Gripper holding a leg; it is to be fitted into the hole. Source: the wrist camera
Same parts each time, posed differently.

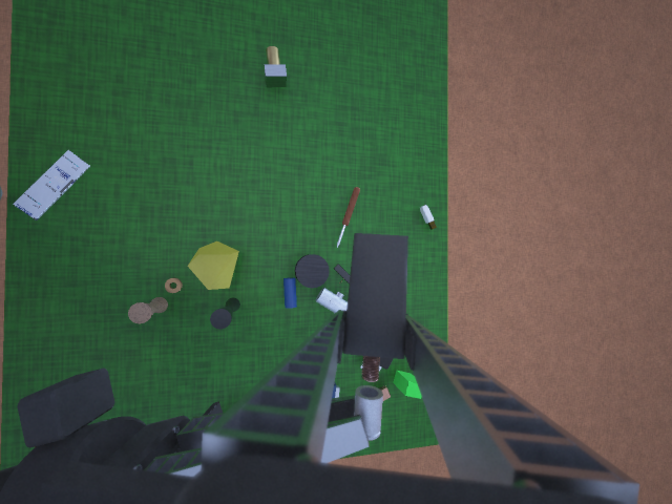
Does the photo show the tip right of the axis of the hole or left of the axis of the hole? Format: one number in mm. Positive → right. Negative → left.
0.0

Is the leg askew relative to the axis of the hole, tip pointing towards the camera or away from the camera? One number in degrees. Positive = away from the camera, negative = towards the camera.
0

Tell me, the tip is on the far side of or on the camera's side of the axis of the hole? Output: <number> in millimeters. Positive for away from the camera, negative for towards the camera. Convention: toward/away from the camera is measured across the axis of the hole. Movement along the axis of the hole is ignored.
0.0
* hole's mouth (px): (369, 392)
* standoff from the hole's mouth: 8.4 mm

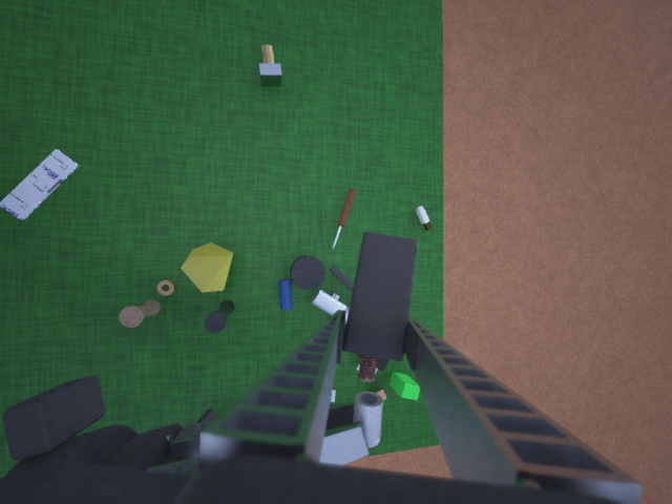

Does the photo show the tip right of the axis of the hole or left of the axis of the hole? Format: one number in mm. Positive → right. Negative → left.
-2.3

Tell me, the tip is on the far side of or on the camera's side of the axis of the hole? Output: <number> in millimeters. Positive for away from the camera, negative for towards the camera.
3.0
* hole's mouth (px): (368, 398)
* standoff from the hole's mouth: 10.5 mm

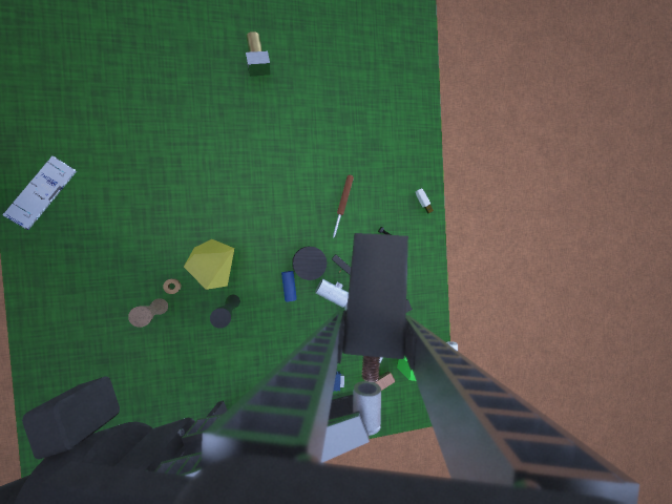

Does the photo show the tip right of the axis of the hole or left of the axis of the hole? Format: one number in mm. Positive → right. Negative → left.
1.6

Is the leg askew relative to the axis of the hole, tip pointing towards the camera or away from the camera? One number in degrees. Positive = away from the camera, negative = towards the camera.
-3

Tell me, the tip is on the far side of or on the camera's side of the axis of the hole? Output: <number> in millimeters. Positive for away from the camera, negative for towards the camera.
-0.1
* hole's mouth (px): (367, 388)
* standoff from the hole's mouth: 6.4 mm
